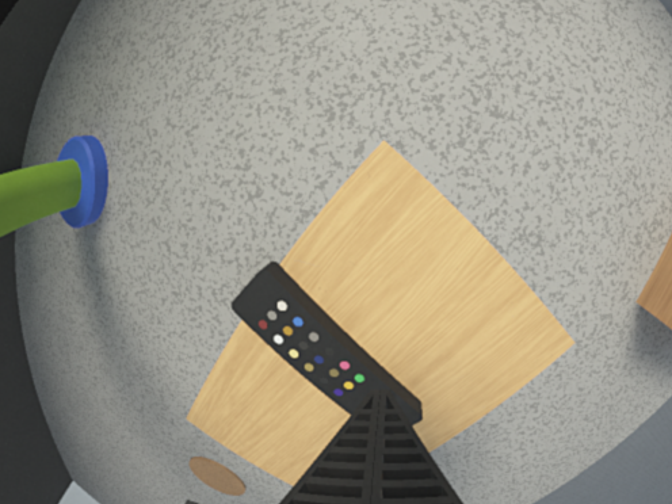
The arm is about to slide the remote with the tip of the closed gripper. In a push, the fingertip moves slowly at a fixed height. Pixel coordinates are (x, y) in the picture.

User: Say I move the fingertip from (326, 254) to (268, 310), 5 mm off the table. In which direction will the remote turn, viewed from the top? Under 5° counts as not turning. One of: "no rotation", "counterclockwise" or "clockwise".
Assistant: counterclockwise
